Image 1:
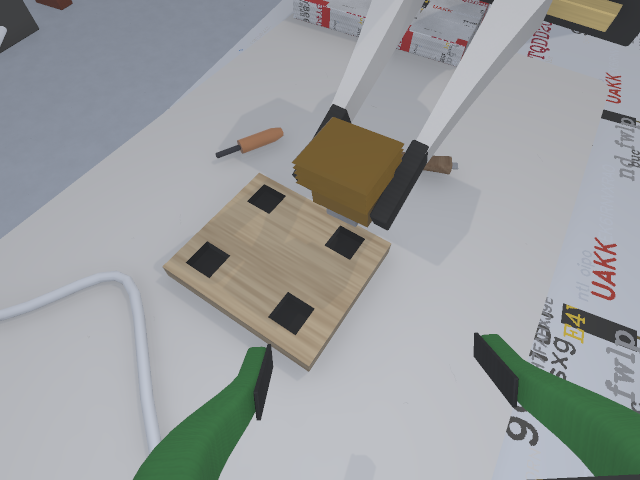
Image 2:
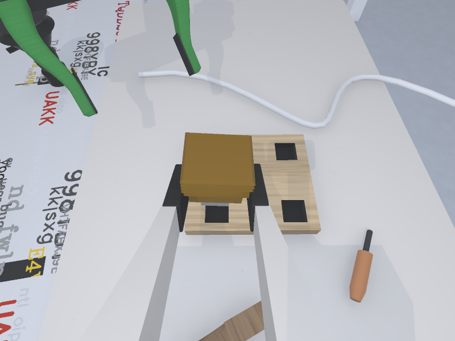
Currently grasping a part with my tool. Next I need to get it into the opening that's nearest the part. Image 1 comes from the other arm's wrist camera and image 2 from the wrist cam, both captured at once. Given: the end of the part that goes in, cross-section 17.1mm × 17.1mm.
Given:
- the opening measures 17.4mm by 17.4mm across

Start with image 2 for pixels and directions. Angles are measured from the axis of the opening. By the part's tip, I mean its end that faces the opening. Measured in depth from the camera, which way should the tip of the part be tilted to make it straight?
Away from the camera
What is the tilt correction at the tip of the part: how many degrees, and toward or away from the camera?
4° away from the camera
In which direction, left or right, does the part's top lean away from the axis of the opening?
right
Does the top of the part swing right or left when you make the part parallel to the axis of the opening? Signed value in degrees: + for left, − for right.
+5
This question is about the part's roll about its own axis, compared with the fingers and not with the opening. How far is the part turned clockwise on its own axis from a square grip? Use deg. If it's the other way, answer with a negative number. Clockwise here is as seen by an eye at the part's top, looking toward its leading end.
0
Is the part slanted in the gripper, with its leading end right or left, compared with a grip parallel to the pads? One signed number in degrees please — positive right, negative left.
-5
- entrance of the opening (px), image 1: [344, 242]
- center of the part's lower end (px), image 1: [349, 209]
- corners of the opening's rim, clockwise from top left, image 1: [340, 225], [365, 238], [350, 260], [324, 245]
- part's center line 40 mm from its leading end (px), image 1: [348, 151]
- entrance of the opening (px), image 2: [216, 211]
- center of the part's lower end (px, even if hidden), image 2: [215, 194]
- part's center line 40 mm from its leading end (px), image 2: [218, 156]
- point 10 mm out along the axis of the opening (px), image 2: [216, 206]
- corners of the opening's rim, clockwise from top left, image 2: [205, 200], [228, 200], [228, 222], [204, 222]
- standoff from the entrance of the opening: 30.5 mm
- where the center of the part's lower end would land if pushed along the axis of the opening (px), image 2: [216, 211]
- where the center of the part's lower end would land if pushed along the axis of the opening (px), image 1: [345, 242]
